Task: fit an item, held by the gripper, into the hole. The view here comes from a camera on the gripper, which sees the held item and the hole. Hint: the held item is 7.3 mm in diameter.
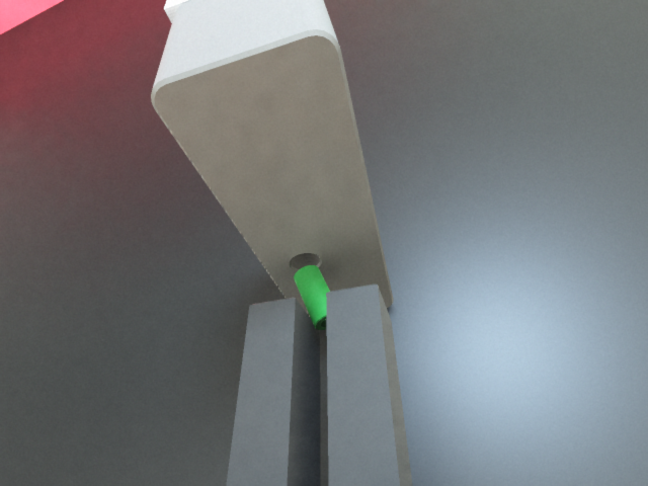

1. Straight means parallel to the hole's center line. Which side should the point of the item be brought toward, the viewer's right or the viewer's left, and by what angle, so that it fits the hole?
The viewer's right, 15°
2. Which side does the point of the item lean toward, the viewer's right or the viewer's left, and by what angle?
The viewer's left, 15°
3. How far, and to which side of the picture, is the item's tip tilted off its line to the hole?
15° to the left
